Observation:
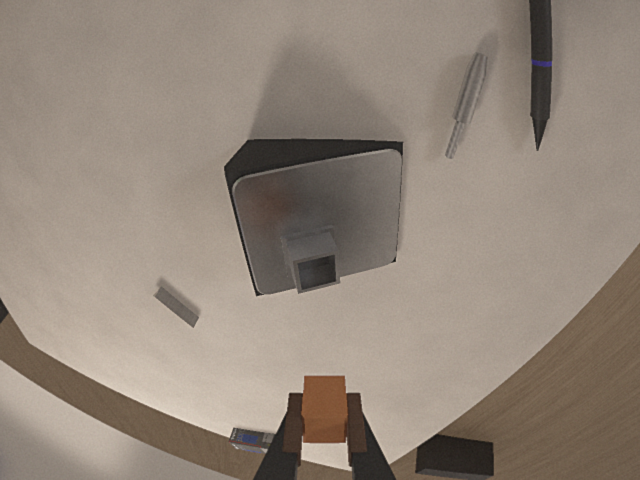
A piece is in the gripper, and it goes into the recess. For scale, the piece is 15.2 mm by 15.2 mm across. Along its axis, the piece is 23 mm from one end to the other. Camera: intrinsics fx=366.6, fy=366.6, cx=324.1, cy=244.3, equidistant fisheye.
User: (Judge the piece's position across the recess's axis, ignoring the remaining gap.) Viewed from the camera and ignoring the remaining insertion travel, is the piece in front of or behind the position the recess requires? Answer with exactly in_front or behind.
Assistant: behind

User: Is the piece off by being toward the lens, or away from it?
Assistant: Away from the lens, 18 mm.

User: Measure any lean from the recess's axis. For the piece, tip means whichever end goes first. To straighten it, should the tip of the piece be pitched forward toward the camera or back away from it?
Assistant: The tip should be pitched forward toward the camera.

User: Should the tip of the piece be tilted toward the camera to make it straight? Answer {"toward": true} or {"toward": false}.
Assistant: {"toward": true}

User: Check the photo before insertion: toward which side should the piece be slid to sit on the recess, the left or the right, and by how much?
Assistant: The right, 13 mm

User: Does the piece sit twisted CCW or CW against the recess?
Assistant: It sits twisted 6.5° CW.

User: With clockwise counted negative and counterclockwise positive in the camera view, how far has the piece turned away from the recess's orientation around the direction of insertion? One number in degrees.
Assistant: -6.5°

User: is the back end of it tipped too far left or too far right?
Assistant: left

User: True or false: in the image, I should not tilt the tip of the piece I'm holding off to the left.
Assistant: False

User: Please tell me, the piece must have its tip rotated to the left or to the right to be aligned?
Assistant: To the left.
